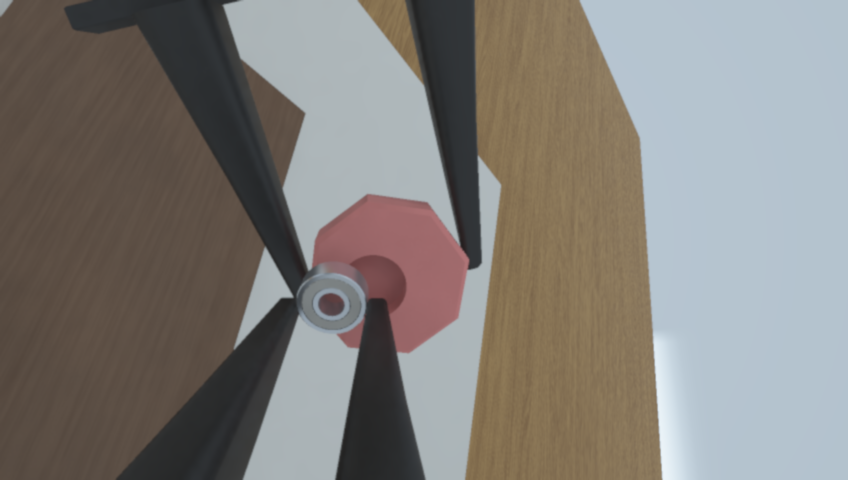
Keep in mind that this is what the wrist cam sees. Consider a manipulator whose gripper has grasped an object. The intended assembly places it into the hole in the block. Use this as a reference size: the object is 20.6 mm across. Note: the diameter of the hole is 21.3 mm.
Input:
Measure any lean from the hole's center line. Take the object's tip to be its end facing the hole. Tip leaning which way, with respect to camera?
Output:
Toward the camera.
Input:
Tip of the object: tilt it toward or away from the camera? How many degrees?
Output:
Away, 9°
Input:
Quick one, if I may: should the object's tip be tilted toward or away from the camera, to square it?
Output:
Away
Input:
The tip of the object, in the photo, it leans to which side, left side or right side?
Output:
right
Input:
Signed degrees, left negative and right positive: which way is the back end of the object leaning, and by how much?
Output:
-4°
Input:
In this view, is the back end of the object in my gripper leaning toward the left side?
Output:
Yes
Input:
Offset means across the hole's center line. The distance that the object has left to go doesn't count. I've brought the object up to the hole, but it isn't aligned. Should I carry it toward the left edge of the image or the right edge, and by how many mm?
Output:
The right edge, 11.6 mm
